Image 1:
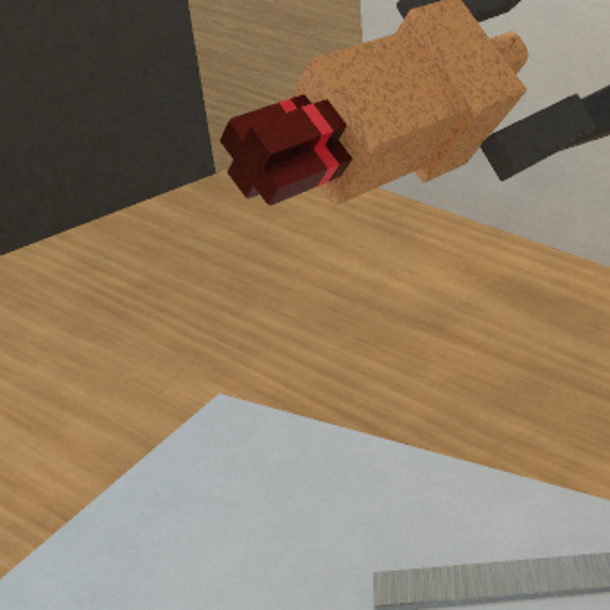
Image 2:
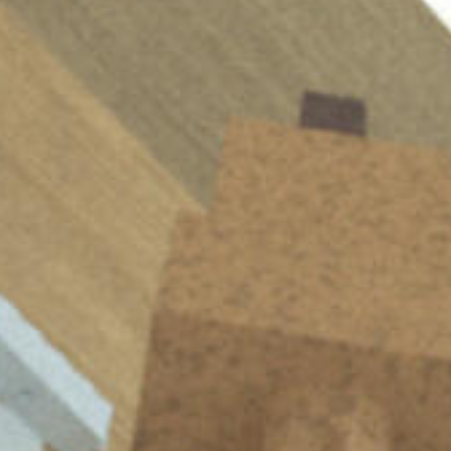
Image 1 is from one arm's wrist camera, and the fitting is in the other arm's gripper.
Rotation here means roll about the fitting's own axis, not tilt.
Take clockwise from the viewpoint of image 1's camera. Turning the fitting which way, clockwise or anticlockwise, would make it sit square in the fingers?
Clockwise
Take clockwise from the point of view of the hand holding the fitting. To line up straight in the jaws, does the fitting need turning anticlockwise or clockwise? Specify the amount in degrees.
Anticlockwise, 10°
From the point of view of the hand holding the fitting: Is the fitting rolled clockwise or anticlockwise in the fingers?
Clockwise
